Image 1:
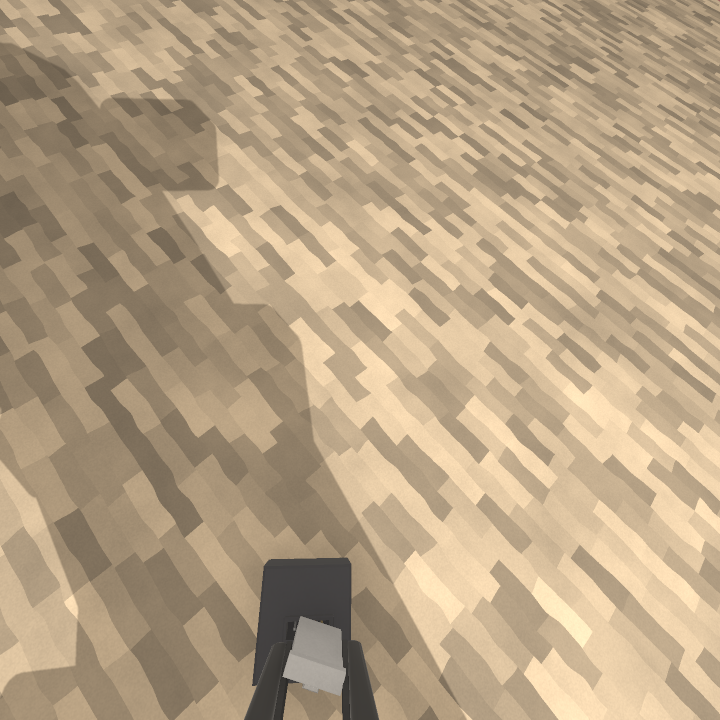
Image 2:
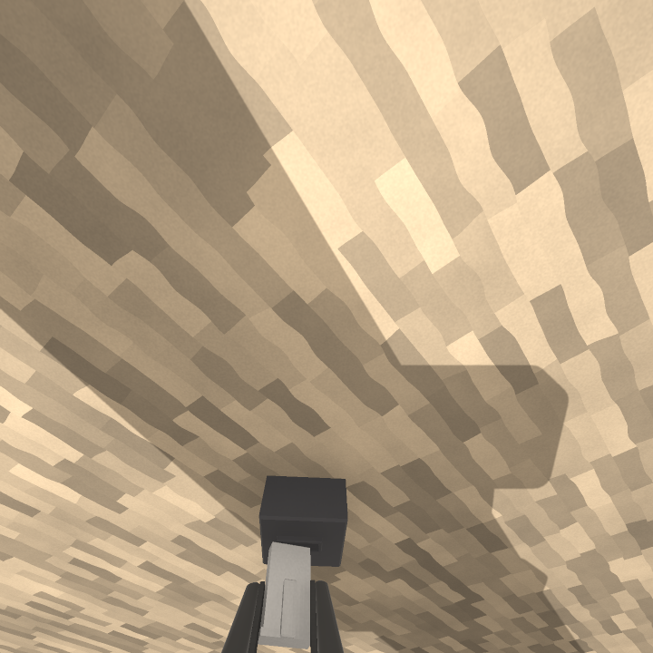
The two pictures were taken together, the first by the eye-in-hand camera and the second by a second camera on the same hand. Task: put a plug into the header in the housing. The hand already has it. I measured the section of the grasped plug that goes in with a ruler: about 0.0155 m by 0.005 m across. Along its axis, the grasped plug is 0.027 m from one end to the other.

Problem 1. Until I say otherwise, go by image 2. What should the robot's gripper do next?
Tilt the plug's tail end 3° to the left and 5° away from the viewer, pivoting on its tip. Roll it 16° anticlockwise, as seen from its tail end. Shift the plug 3.7 mm to the right. Then guide it straight in.
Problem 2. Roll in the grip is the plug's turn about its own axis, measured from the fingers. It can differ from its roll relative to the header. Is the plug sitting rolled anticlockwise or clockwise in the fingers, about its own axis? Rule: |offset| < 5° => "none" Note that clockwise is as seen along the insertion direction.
clockwise
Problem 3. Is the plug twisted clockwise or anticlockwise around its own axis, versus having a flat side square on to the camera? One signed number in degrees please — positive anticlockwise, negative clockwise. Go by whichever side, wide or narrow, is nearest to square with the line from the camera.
-15
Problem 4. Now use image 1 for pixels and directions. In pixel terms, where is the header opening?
(308, 629)
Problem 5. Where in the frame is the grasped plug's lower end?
(318, 630)
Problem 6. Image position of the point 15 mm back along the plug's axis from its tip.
(316, 651)
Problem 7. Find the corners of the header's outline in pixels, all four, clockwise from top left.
(286, 621), (330, 620), (329, 637), (285, 640)
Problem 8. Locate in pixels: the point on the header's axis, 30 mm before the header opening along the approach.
(306, 668)
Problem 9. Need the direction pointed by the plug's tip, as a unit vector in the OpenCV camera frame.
[-0.08, 0.32, 0.94]
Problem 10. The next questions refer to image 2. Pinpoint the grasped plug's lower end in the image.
(289, 548)
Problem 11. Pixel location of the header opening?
(299, 547)
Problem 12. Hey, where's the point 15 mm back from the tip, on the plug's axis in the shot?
(287, 594)
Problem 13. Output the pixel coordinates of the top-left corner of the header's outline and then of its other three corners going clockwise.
(279, 542), (319, 544), (318, 551), (279, 549)
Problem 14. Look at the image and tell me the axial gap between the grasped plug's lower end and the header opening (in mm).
0.5 mm
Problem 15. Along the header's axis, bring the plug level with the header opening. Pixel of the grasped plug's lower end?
(289, 546)
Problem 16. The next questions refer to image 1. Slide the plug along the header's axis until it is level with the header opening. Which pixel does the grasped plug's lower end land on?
(318, 629)
